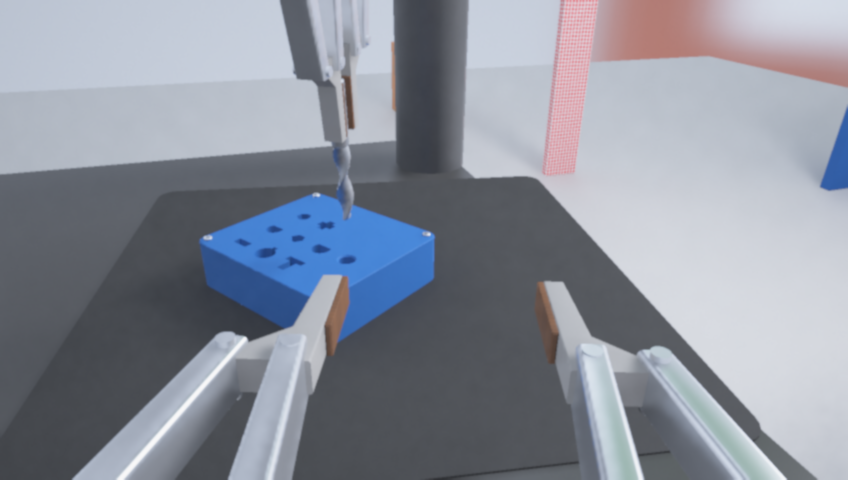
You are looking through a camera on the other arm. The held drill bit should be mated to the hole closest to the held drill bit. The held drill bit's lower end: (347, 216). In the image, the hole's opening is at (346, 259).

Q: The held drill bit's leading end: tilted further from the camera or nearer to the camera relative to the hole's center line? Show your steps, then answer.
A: Leading end at (347, 216)
30 mm back along its center line: (342, 165)
If it were straight, that would be at (344, 163)
The difference has a component of 2.0 px nearer to the camera
At about 0.65 px/mm, that's 2.0 / 0.65 = 3.1 mm
Its tail end leans asin(3.1 / 30) = 6° that way, so its leading end points further from the camera
Answer: further
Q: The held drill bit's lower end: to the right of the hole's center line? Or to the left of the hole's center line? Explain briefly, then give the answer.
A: Leading end at (347, 216), hole at (346, 259)
Gap along the axis ≈ 24.1 mm
Pushed straight in, it lands at (349, 255)
Its miss has a component of 2.7 px to the right
Scale that way ≈ 1.82 px/mm
Offset = 2.7 / 1.82 = 1.5 mm
Answer: right
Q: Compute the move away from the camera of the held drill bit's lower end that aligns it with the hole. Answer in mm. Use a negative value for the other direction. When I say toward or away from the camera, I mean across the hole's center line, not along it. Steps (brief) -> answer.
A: Leading end at (347, 216), hole at (346, 259)
Gap along the axis ≈ 24.1 mm
Pushed straight in, it lands at (349, 255)
Its miss has a component of 3.4 px further from the camera
Scale that way ≈ 0.85 px/mm
Offset = 3.4 / 0.85 = 4.0 mm
Answer: -4.0
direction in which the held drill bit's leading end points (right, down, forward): [0.01, 0.84, 0.54]
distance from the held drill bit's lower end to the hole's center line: 4.2 mm
